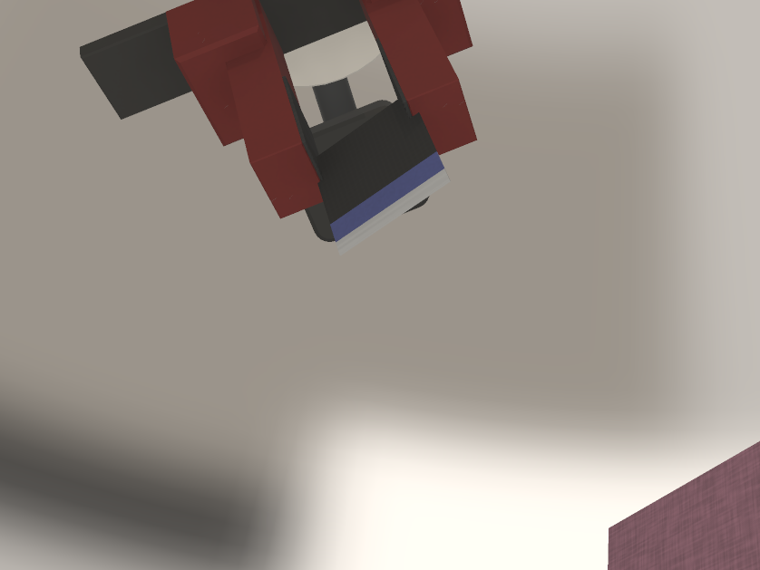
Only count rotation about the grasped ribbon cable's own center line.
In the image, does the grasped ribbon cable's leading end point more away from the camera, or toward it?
toward

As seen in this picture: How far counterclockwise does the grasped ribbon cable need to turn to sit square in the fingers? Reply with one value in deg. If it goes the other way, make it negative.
-17
